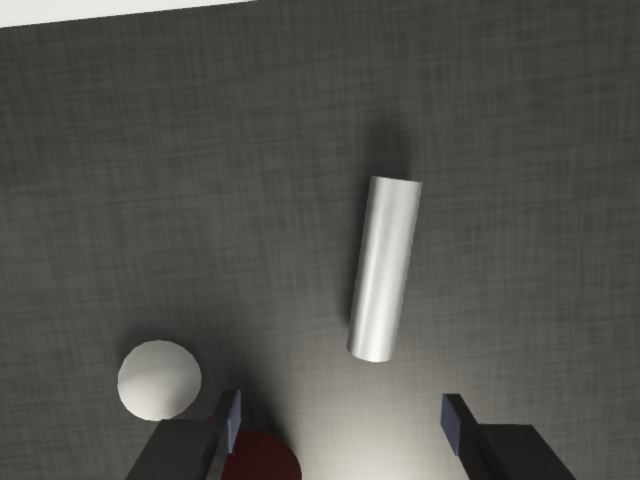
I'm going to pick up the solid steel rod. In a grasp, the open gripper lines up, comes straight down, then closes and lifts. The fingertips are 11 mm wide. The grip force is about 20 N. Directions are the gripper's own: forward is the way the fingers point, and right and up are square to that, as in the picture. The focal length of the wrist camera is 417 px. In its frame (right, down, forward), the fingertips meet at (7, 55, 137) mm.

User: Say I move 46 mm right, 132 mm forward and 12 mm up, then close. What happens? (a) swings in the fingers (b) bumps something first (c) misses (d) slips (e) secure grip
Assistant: e
